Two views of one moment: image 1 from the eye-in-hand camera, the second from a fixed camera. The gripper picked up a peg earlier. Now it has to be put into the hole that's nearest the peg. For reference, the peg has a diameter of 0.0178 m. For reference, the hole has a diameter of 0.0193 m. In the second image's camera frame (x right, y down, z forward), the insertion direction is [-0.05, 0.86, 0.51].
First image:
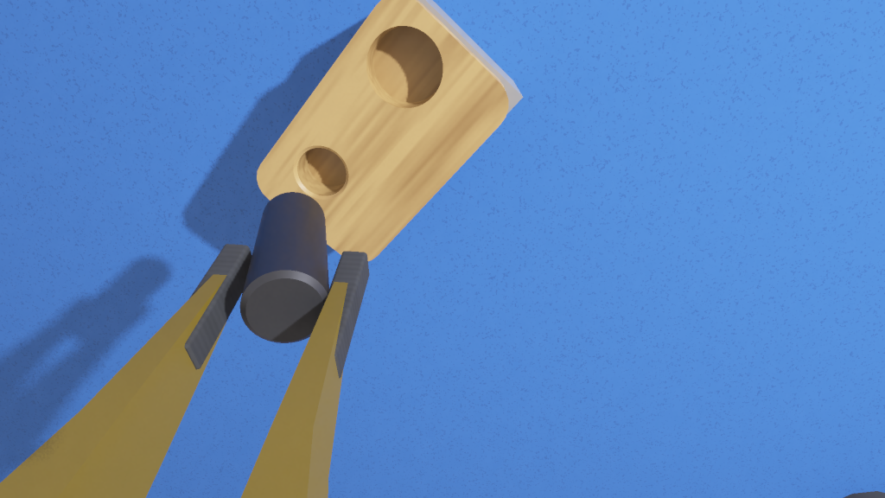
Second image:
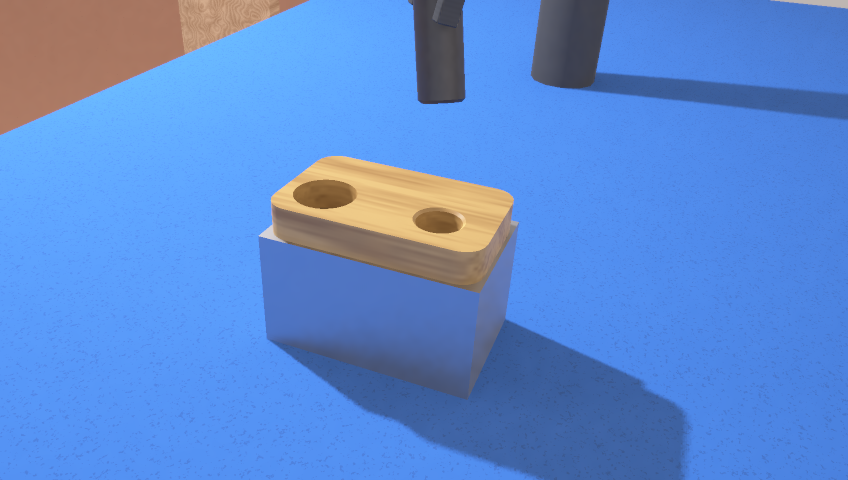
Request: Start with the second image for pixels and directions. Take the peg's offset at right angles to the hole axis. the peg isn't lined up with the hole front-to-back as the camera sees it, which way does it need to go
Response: forward, toward the camera
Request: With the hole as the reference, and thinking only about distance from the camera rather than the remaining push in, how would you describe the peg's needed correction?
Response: Closer to the camera
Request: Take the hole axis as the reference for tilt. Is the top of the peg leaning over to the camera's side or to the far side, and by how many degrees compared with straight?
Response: To the far side, 16 degrees.
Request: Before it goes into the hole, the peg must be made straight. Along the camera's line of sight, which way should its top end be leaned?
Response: Toward the camera
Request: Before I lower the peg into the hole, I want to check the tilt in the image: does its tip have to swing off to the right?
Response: No
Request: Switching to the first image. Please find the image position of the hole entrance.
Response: [321, 173]
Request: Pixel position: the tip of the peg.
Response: [294, 219]
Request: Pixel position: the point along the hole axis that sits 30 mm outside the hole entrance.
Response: [294, 199]
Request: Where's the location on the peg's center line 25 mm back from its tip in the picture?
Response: [291, 255]
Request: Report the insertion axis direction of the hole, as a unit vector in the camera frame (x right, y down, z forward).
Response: [0.05, -0.44, 0.90]
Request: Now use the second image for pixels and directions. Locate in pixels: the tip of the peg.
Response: [441, 102]
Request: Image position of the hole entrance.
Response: [439, 220]
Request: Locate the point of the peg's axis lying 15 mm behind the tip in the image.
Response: [440, 60]
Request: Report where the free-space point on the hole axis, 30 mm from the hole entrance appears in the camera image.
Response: [444, 150]
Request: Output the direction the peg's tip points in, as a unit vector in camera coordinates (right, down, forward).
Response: [0.05, 0.97, 0.25]
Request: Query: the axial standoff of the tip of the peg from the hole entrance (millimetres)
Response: 47
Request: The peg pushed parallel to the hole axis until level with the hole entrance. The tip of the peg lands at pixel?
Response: [434, 213]
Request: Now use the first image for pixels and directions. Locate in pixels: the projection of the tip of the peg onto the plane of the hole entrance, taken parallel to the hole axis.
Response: [336, 173]
